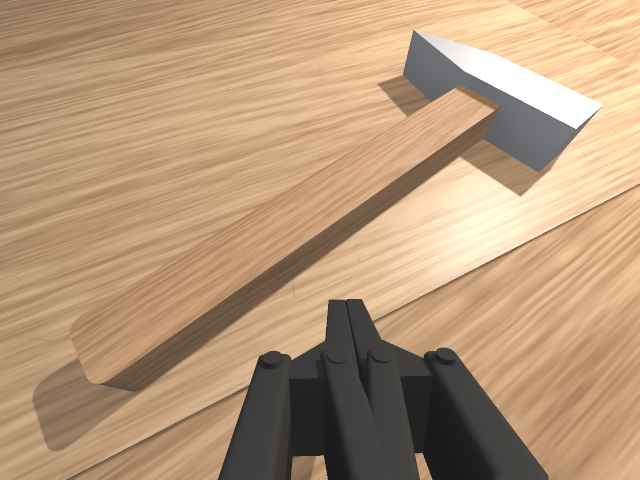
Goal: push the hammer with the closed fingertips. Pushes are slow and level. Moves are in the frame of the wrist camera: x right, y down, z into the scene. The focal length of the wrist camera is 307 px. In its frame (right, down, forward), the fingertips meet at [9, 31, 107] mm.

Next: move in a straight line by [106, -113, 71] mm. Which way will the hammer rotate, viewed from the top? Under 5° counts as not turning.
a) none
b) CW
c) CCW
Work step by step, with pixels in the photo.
The push goes from [344, 329] to [516, 99].
In the photo, it goes mostly up.
The center of mass is at [480, 109]. Projected to the push's height, it's at [483, 102].
The push's line passes right of the center of mass.
Pushing up, right of the center of mass, turns it counterclockwise.
Answer: c

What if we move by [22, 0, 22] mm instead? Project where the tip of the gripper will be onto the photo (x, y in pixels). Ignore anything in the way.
[393, 314]

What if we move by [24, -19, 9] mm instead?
[406, 273]

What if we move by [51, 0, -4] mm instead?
[497, 331]
